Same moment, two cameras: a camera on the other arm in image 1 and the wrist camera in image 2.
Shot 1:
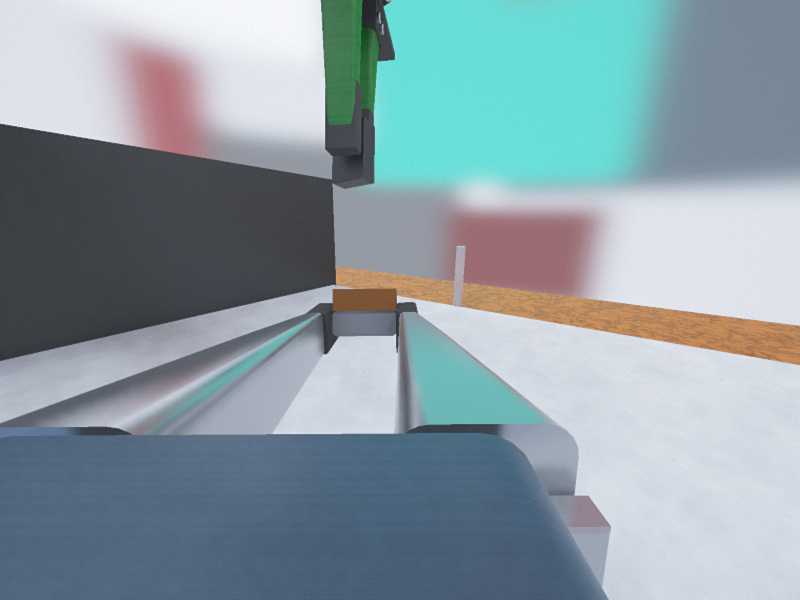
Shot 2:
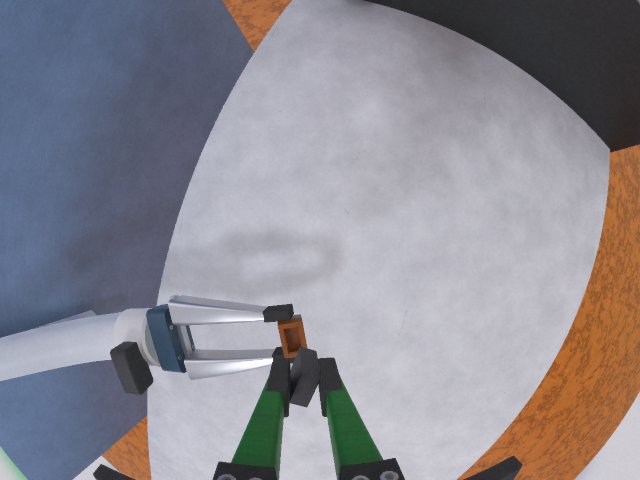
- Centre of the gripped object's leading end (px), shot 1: (353, 183)
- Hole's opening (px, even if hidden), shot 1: (366, 289)
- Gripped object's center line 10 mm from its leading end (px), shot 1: (353, 165)
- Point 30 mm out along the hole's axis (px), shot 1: (366, 234)
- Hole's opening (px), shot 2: (293, 340)
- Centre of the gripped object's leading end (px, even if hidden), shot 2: (302, 362)
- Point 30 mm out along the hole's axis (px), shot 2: (295, 355)
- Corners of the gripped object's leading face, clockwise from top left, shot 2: (300, 346), (315, 351), (304, 377), (290, 373)
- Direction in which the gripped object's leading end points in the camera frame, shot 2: [-0.09, -0.01, 1.00]
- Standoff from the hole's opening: 60 mm
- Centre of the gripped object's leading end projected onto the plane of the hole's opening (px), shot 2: (296, 331)
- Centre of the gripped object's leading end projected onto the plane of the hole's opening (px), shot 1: (353, 290)
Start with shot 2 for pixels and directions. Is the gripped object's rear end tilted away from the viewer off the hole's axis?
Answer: Yes
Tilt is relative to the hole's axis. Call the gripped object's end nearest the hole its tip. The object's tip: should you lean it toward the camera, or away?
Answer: away
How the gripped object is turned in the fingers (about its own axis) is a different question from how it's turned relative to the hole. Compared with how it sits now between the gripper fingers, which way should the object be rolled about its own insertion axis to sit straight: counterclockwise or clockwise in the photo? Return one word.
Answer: counterclockwise
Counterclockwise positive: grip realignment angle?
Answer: +20°
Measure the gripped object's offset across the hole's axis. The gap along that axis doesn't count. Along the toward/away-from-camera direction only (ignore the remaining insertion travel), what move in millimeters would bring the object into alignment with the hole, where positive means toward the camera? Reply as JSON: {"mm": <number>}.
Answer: {"mm": -8}
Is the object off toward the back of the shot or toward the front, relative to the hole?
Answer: Toward the front
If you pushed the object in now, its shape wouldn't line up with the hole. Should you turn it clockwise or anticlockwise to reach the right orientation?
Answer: Turn it anticlockwise.
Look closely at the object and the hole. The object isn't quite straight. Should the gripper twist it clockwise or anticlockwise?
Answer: anticlockwise
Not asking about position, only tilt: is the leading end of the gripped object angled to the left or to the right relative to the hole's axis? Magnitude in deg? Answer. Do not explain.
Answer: 3° right
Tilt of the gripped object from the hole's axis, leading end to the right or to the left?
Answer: Right
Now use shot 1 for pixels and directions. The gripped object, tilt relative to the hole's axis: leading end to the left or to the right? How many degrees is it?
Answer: 1° left
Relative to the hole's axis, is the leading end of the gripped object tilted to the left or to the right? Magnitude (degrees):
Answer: 1° left
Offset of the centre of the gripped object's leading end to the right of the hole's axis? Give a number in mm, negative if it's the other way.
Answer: -7
